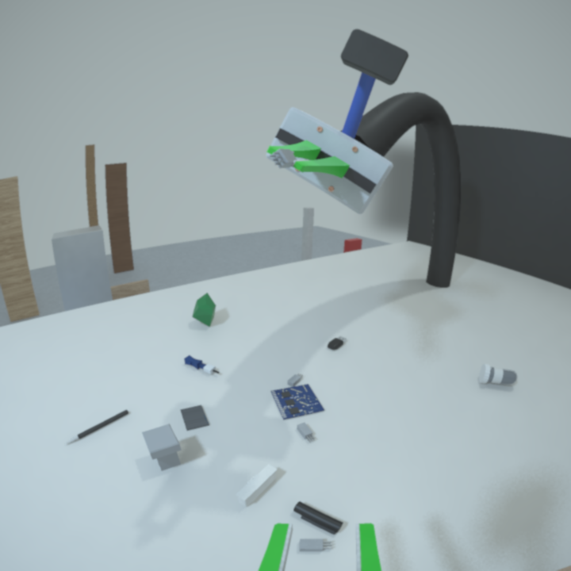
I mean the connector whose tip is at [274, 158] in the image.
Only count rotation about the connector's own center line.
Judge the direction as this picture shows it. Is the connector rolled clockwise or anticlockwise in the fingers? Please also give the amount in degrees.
clockwise, 28 degrees

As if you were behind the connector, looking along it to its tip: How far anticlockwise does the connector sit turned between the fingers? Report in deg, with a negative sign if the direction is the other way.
28
